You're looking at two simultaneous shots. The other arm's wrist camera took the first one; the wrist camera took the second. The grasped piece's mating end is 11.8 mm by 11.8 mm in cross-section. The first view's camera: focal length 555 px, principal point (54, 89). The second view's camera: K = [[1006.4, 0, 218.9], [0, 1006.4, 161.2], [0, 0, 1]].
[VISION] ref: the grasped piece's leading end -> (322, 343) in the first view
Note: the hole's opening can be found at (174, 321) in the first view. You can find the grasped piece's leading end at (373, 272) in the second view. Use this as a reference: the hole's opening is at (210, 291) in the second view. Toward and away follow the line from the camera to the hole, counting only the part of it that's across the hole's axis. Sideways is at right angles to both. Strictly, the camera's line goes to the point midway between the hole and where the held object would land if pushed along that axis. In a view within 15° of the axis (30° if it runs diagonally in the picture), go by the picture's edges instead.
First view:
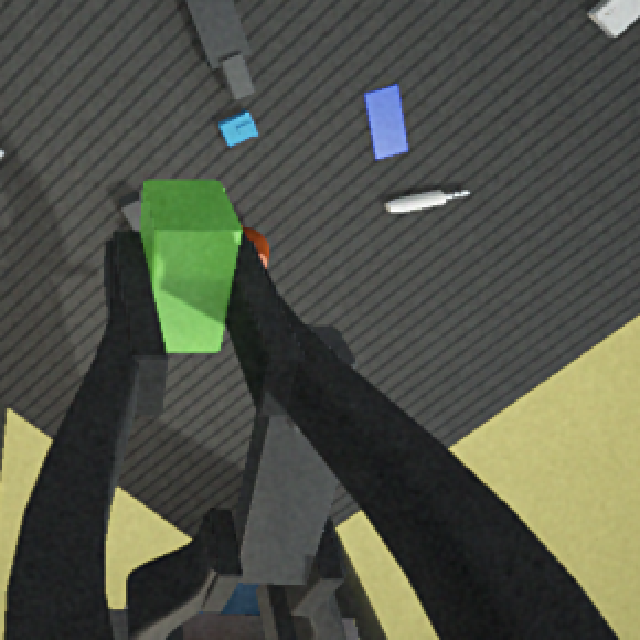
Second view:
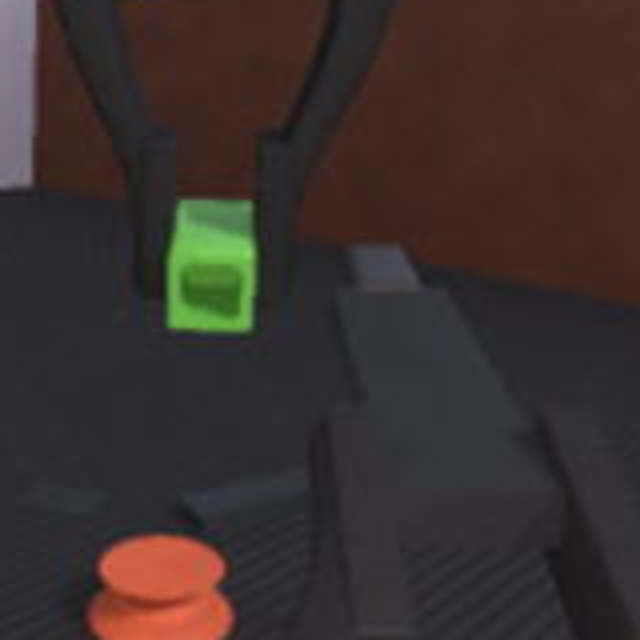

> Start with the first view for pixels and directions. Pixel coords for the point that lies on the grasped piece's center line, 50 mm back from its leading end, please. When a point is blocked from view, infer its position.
(287, 481)

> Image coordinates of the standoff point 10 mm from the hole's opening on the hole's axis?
(170, 350)

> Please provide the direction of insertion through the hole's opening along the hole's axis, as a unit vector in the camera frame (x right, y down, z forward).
[0.00, -0.90, -0.43]

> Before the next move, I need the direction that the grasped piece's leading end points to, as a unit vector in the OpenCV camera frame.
[0.00, -0.92, -0.39]

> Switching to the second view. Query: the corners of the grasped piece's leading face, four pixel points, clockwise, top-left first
(346, 245), (401, 246), (399, 298), (344, 297)

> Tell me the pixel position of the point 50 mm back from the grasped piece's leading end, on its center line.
(416, 375)

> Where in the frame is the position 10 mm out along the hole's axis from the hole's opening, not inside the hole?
(209, 311)

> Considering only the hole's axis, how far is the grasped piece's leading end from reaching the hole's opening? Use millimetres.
0.4 mm

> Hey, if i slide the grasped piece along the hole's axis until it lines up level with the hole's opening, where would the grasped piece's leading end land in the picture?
(372, 271)

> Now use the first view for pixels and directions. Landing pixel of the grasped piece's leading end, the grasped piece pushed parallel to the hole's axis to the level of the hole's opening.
(323, 342)

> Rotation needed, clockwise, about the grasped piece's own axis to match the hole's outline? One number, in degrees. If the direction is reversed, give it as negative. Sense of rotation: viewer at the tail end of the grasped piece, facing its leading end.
+2

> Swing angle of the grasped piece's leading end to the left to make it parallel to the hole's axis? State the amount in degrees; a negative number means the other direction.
-1

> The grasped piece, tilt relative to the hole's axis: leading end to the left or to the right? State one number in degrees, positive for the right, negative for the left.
-1

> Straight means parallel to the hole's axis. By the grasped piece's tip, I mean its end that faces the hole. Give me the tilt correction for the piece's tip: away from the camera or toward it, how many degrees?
Toward the camera, 2°

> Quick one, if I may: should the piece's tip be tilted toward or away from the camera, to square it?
Toward
